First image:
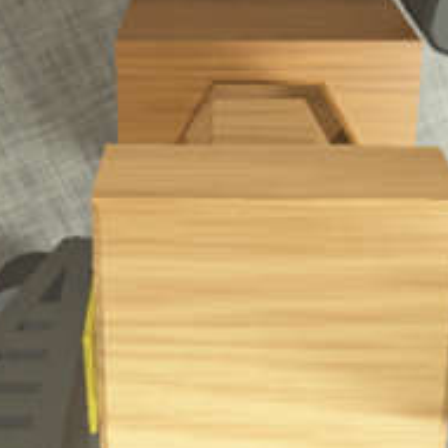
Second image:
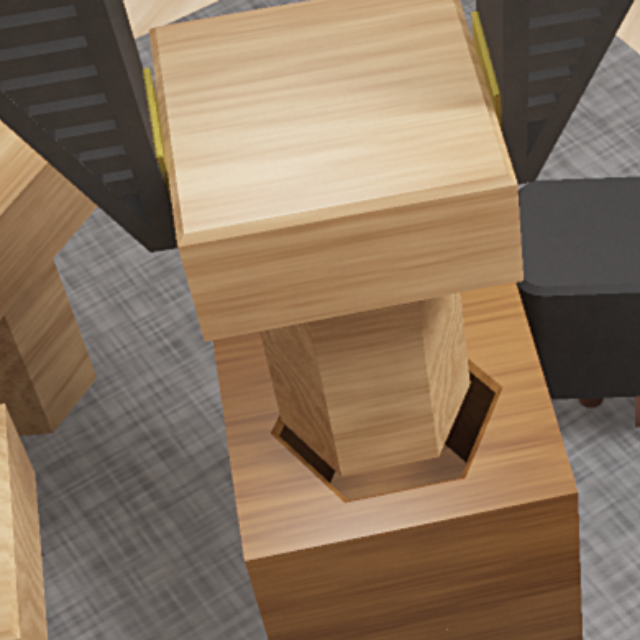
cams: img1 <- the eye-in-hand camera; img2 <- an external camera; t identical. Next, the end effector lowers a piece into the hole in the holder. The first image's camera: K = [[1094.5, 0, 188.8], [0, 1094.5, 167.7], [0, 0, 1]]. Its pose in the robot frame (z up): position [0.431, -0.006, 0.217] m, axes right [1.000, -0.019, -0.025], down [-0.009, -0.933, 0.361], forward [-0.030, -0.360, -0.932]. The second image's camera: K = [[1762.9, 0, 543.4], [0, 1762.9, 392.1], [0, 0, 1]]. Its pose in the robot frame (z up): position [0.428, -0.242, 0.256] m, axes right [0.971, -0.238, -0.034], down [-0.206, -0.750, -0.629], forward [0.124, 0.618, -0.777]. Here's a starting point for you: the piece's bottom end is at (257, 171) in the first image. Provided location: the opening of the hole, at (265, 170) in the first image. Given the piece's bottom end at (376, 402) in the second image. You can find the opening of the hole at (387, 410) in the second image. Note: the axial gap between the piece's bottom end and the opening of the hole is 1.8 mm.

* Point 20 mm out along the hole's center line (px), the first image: (271, 218)
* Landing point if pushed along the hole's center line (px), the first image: (257, 167)
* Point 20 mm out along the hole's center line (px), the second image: (373, 323)
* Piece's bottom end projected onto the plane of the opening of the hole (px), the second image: (377, 409)

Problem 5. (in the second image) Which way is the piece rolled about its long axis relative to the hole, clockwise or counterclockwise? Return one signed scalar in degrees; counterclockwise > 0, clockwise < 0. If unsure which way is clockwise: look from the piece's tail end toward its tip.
0

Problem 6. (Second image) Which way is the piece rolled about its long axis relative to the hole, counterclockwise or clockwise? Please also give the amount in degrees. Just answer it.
0°

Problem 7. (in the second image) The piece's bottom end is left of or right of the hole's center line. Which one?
Left

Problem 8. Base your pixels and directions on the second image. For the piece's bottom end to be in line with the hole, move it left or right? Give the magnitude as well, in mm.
Right, 1.5 mm
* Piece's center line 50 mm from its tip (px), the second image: (334, 160)
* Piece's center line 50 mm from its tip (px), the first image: (270, 320)

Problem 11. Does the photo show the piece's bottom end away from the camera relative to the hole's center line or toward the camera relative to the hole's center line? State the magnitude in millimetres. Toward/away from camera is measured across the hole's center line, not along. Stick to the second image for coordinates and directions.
Away, 0.4 mm

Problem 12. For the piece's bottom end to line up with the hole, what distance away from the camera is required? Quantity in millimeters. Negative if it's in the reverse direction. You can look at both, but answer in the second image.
-0.4
